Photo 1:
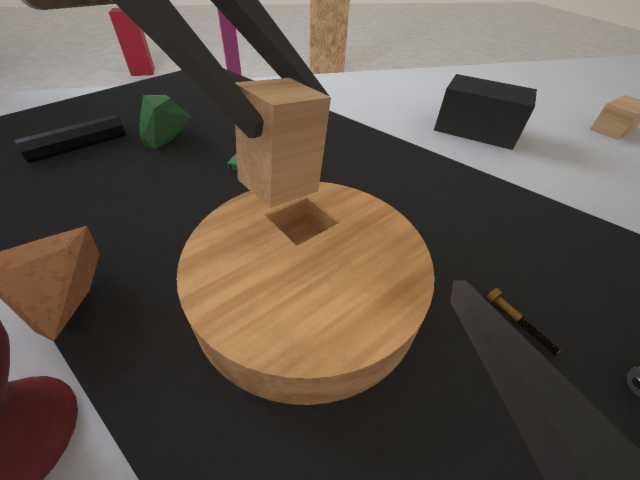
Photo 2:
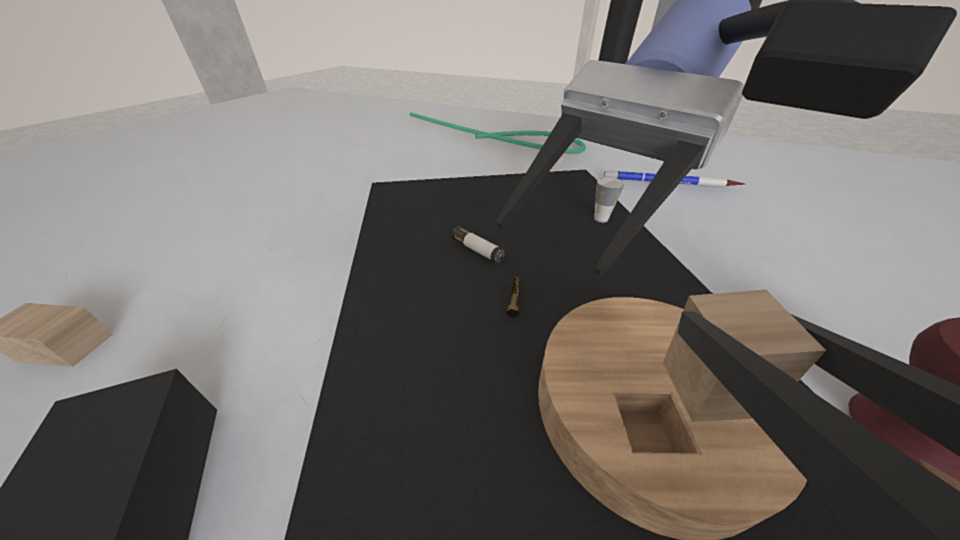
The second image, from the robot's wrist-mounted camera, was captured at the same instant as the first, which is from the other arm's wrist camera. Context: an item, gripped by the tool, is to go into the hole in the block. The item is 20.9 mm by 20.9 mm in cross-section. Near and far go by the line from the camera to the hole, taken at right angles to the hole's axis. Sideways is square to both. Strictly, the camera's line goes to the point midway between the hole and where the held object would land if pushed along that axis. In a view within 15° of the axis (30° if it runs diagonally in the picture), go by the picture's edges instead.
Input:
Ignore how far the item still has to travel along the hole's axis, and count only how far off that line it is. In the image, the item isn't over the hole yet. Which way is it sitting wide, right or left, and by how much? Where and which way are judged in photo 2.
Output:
Right, 7.3 mm
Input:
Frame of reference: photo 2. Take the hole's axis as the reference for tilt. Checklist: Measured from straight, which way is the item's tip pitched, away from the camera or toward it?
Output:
The tip is pitched 6° away from the camera.
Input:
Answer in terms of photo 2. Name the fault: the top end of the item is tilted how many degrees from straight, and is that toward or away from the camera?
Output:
6 degrees toward the camera
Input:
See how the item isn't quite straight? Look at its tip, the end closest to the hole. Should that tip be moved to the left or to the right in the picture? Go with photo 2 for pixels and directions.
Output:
Left
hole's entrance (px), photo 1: [302, 218]
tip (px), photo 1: [278, 185]
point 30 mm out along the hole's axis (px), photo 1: [302, 156]
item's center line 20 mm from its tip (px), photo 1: [280, 132]
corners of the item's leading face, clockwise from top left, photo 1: [237, 179], [284, 166], [318, 191], [270, 208]
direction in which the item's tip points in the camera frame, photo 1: [-0.12, 0.76, 0.64]
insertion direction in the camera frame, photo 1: [-0.04, 0.71, 0.71]
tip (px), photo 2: [709, 388]
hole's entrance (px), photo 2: [653, 420]
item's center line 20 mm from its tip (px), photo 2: [732, 350]
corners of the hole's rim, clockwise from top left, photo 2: [614, 391], [670, 392], [698, 452], [633, 451]
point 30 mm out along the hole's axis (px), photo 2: [685, 372]
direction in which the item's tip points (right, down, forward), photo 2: [0.12, 0.76, 0.63]
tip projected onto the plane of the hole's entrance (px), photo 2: [683, 420]
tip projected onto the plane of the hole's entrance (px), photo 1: [281, 228]
